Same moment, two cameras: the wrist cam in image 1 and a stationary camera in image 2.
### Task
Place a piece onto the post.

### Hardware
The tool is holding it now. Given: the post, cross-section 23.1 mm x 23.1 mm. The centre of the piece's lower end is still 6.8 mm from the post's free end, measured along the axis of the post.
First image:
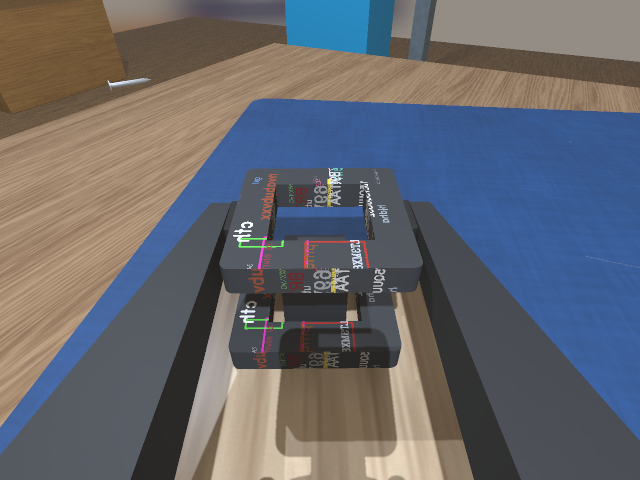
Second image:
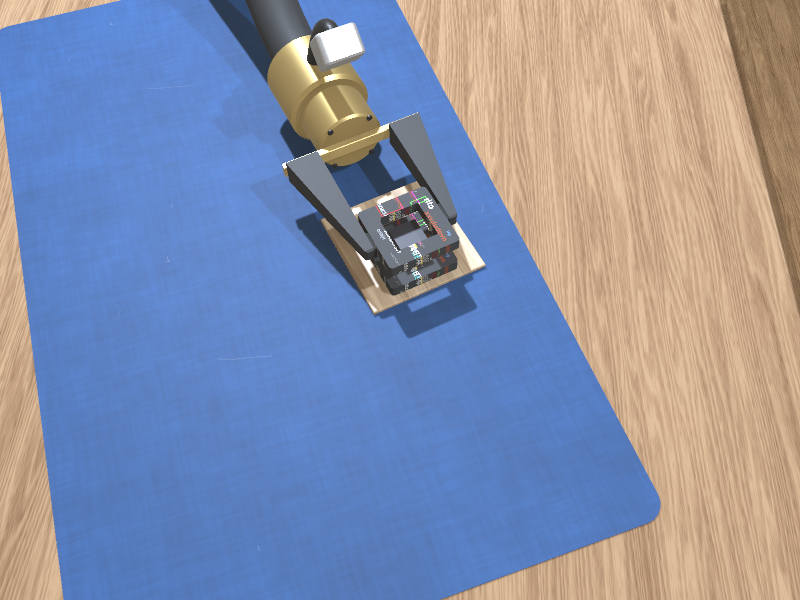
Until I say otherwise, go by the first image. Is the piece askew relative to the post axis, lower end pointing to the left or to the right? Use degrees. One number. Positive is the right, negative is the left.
-0.1

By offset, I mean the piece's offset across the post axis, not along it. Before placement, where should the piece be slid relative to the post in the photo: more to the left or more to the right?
It should be slid more to the left.

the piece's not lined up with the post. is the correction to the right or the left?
to the left

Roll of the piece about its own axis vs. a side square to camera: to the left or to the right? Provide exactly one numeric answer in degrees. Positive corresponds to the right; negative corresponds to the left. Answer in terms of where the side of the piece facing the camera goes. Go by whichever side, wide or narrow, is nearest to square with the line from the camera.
0.6

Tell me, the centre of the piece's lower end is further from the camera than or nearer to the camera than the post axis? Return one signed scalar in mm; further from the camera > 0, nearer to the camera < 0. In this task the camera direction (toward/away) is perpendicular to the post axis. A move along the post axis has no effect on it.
4.0

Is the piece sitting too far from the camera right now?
Yes
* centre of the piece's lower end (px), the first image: (320, 233)
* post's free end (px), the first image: (314, 254)
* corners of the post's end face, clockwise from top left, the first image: (284, 235), (344, 234), (349, 277), (280, 277)
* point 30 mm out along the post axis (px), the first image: (313, 182)
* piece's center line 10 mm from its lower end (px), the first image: (320, 210)
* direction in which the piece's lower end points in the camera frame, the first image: [0.00, 0.77, 0.63]
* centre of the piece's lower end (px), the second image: (408, 234)
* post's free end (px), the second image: (408, 235)
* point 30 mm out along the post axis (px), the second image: (408, 210)
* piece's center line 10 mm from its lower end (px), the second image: (408, 226)
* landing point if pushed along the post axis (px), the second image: (408, 239)
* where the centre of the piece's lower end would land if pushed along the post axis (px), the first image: (320, 247)
